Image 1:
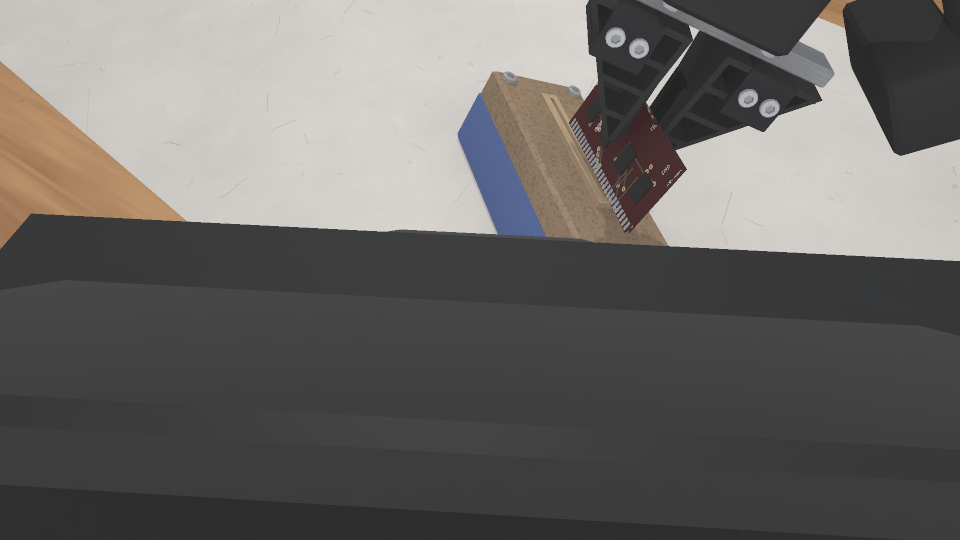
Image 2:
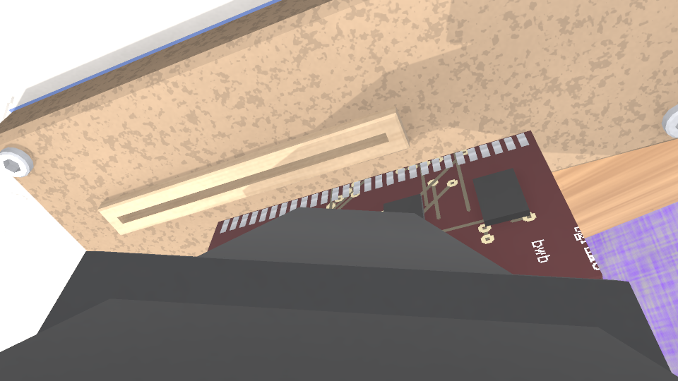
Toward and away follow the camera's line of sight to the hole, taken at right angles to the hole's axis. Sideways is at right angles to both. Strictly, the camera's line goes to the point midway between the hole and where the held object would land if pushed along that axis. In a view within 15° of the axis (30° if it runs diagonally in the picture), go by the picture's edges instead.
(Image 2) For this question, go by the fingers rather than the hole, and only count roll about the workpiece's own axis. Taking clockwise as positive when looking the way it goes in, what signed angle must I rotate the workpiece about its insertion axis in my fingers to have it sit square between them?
23.0°

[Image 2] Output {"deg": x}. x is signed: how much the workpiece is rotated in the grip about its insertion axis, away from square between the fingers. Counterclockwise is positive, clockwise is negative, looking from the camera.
{"deg": 23.0}

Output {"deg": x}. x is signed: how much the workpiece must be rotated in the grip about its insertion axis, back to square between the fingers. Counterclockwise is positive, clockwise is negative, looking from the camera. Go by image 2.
{"deg": -23.0}

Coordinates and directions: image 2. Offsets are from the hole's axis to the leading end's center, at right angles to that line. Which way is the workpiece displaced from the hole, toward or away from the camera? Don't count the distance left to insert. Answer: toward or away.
toward

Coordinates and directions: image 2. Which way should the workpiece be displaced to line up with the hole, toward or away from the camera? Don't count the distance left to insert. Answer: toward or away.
away

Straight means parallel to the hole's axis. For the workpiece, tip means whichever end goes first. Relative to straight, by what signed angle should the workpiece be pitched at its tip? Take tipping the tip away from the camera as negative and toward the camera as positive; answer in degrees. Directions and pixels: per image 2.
+2.2°

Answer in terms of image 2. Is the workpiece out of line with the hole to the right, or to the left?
right

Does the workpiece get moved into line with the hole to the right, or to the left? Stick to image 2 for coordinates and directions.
left
